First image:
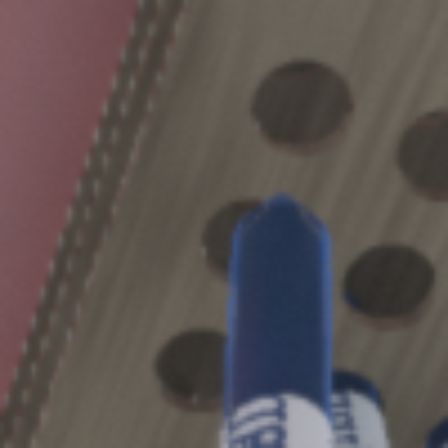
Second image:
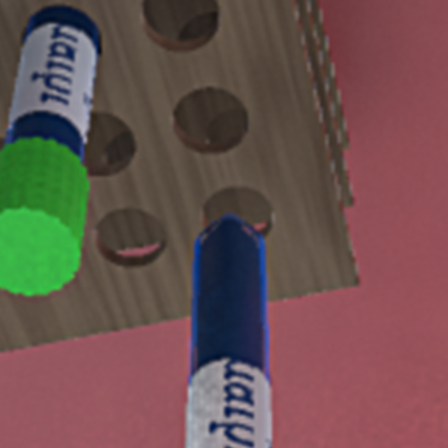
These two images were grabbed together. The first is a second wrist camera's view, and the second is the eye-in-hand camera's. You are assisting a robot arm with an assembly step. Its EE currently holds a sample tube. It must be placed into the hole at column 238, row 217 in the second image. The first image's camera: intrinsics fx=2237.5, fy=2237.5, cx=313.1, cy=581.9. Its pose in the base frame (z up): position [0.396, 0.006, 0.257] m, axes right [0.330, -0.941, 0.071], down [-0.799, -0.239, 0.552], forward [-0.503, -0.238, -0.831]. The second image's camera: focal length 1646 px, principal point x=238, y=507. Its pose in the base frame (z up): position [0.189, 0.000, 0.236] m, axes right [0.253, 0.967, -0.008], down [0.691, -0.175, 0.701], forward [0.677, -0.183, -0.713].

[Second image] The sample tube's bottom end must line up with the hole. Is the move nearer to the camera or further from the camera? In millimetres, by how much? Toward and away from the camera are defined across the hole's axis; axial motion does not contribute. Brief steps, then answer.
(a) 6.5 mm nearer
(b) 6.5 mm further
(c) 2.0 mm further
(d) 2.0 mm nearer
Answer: The second image: leading end at x=229, y=220, hole at x=238, y=217
The first image: leading end at x=281, y=203, hole at x=302, y=108
Let g be the gap along the axis, d the offset away from the second image's camera, and s the offset to the right in the second image
s ≈ -1.1 mm
In the second image it looks 0.4 mm out along the axis: 0.57 g + 0.82 d = 0.4
In the first image it looks 8.7 mm out along the axis: 0.37 g - 0.66 d - 0.65 s = 8.7
Solving: g = 10.0 mm, d = -6.5 mm
=> b
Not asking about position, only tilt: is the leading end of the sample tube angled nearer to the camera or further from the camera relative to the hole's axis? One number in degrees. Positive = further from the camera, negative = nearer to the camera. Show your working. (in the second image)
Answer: If it were straight, the sample tube would be seen about 35° from end-on
It's seen about 28° from end-on
Its tail end leans 35 - 28 = 7° nearer to the camera, so its leading end points further from the camera
=> 7
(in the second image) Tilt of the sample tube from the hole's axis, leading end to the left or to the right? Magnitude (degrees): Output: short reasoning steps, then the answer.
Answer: Leading end at x=229, y=220
30 mm back along its center line: x=229, y=340
If it were straight, that would be at x=227, y=361
The difference has a component of 2.0 px to the right
At about 8.23 px/mm, that's 2.0 / 8.23 = 0.2 mm
Its tail end leans asin(0.2 / 30) = 0° that way
=> 0 degrees
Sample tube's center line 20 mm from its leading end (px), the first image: x=280, y=308
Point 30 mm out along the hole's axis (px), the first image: x=324, y=232
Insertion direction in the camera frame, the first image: [-0.07, -0.55, 0.83]
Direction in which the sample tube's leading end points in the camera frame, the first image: [0.00, -0.62, 0.78]
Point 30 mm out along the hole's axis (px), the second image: x=236, y=350
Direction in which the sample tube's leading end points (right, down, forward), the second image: [0.00, -0.62, 0.78]
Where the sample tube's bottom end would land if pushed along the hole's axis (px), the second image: x=230, y=178
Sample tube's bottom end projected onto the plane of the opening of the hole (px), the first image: x=276, y=163
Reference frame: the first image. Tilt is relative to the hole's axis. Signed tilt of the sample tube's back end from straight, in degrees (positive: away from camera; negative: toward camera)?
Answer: +4°
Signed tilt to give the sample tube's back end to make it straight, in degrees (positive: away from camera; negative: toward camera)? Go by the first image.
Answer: -4°
